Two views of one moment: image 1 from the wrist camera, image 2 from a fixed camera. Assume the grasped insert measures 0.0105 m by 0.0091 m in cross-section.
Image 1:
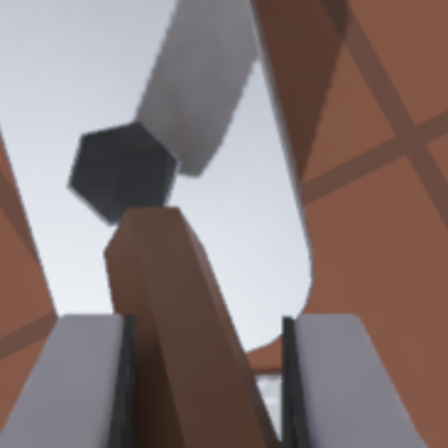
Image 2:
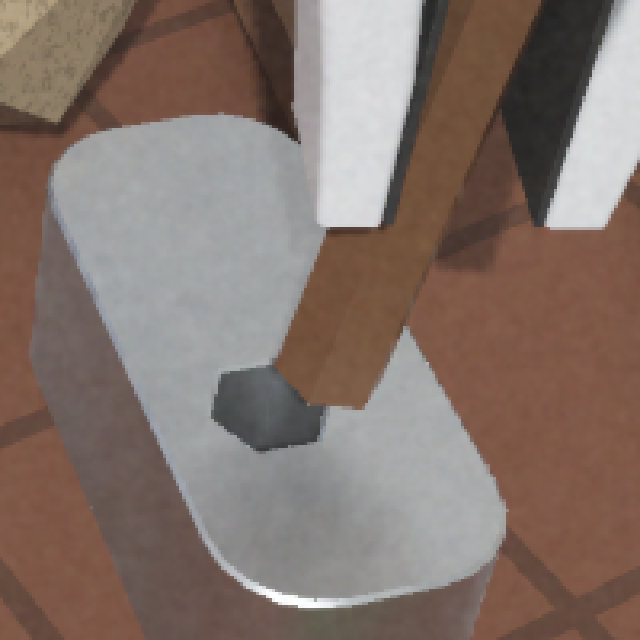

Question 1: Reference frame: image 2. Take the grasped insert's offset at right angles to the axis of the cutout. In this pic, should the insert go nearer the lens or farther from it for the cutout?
Farther
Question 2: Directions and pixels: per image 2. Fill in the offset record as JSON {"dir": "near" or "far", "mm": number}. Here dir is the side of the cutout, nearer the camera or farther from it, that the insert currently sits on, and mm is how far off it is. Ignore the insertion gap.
{"dir": "near", "mm": 3}
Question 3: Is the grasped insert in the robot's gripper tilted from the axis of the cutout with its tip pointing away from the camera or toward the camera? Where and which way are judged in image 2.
toward
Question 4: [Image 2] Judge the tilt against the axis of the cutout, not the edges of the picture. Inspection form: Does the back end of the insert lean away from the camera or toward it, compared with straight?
The back end leans 5° away from the camera.
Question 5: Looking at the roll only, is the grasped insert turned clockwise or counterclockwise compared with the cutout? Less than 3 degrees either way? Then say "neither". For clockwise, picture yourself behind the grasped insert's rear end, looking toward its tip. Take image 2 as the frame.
clockwise
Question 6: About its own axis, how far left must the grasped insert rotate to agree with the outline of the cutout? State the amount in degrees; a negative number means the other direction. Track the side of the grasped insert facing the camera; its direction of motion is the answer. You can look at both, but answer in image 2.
-14
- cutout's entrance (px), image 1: [123, 174]
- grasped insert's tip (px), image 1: [153, 247]
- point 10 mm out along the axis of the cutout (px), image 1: [117, 211]
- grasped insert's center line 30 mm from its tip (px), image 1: [192, 388]
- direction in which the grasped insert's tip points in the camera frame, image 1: [-0.12, -0.21, 0.97]
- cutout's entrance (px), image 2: [269, 404]
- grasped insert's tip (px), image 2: [327, 375]
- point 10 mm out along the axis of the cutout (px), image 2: [284, 332]
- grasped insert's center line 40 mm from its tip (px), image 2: [472, 25]
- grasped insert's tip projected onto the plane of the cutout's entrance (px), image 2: [311, 439]
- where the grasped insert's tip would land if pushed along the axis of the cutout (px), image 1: [156, 212]
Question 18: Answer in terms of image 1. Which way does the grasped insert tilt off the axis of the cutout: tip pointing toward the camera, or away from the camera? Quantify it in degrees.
away, 4 degrees
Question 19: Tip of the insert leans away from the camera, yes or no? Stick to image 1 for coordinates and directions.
Yes
